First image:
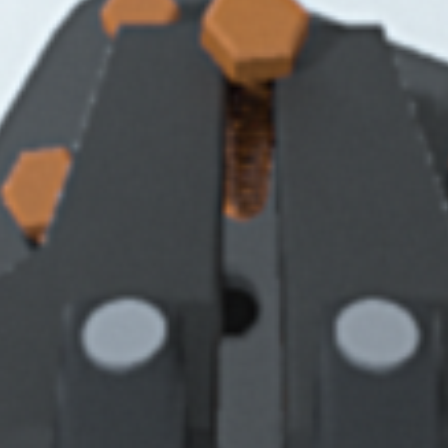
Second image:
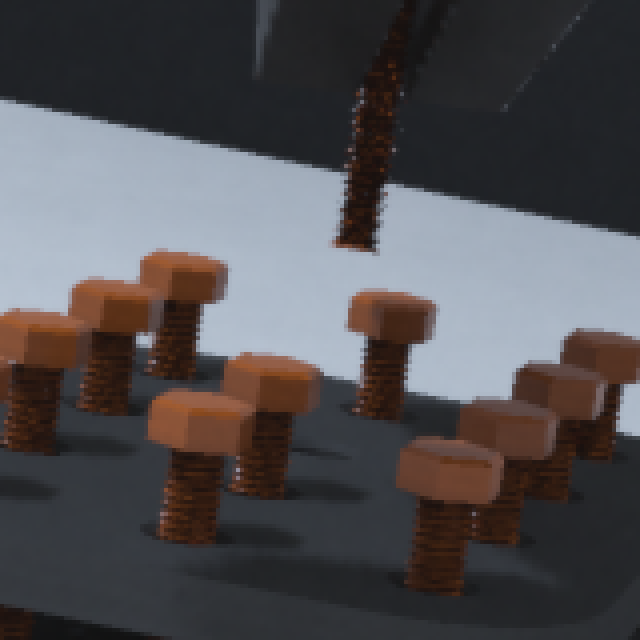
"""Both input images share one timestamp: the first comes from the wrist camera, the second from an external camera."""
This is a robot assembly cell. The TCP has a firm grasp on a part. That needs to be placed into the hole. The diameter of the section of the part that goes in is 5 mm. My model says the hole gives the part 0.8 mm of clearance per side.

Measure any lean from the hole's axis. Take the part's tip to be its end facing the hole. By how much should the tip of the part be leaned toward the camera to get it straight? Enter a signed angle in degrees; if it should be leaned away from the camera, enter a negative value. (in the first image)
-7°

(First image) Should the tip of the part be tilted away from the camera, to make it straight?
Yes

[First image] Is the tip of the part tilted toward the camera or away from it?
toward

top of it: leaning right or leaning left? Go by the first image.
right

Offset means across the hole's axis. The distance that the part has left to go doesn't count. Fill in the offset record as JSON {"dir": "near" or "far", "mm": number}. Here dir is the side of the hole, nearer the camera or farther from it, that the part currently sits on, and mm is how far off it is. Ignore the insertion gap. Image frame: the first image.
{"dir": "far", "mm": 4.4}

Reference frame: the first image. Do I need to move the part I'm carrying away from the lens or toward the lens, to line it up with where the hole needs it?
I need to move it toward the lens.

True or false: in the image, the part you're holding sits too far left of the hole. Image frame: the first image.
False

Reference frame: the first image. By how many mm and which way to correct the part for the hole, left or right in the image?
1.4 mm left

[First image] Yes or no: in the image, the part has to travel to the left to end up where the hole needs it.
Yes
